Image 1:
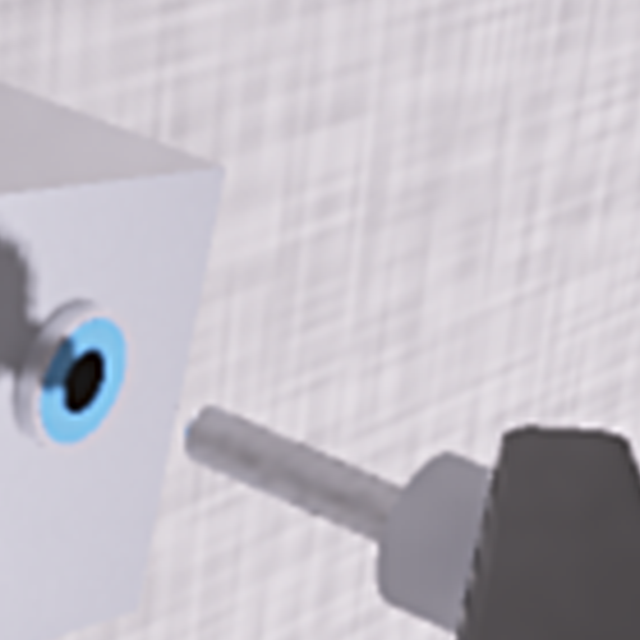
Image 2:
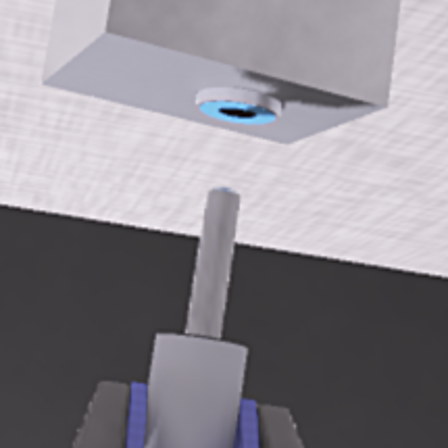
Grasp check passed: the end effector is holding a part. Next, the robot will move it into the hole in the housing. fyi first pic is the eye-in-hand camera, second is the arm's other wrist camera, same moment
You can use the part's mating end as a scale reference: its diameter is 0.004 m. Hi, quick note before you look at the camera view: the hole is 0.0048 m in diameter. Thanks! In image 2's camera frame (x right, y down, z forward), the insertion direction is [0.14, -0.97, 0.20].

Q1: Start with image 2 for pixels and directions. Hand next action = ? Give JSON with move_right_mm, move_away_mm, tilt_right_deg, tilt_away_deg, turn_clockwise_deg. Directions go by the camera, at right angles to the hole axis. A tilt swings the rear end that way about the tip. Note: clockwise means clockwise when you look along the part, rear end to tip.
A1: {"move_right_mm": 0.2, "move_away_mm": -0.2, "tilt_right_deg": 0, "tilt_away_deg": 0, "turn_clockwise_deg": 0}
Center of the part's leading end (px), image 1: (196, 430)
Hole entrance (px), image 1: (83, 381)
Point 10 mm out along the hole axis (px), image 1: (202, 432)
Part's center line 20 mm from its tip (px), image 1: (449, 540)
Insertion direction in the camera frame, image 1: [-0.83, -0.37, 0.41]
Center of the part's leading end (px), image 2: (225, 189)
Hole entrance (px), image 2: (237, 112)
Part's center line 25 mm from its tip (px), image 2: (192, 403)
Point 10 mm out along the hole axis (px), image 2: (225, 194)
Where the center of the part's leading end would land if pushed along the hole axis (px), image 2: (236, 112)
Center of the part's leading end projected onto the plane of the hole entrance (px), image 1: (85, 382)
